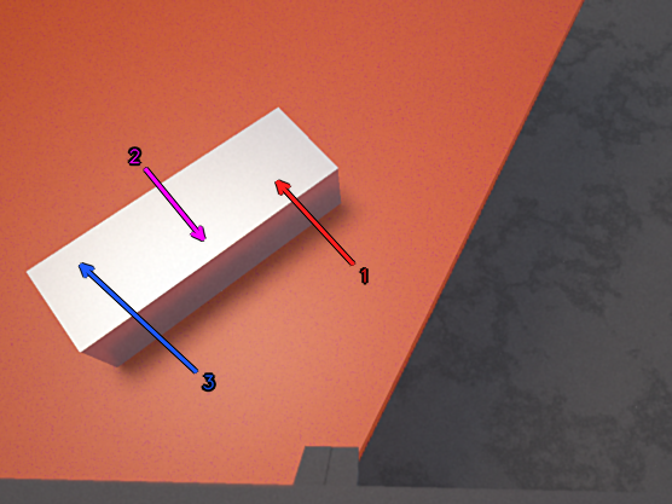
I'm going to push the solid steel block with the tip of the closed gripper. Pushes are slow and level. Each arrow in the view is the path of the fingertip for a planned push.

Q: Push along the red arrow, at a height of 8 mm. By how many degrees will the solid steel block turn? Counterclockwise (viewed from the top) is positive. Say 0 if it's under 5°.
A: 24
